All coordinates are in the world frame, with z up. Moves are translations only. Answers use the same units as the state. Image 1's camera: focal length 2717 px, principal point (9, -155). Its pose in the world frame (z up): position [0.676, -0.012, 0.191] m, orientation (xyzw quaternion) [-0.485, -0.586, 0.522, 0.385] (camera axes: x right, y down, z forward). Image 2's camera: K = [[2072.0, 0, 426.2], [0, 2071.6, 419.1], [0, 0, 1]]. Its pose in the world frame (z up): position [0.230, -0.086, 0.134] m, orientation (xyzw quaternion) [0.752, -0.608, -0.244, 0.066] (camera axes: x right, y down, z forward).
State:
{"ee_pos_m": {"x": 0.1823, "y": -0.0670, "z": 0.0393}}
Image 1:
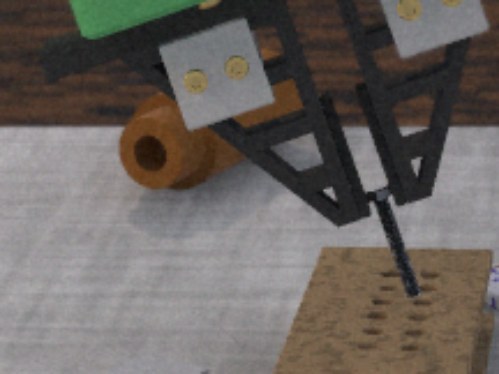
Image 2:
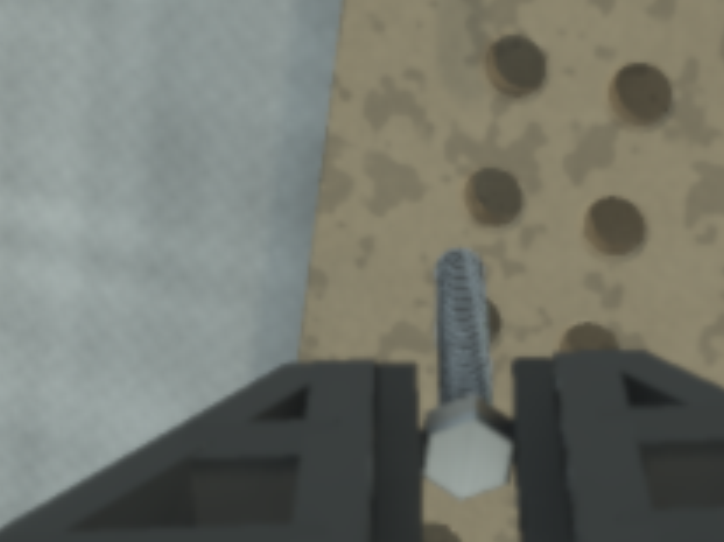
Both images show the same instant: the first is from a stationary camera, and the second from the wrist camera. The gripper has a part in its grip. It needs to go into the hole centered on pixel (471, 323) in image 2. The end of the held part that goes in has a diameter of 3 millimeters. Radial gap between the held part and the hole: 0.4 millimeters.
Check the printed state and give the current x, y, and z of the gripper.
{"x": 0.1823, "y": -0.0670, "z": 0.0393}
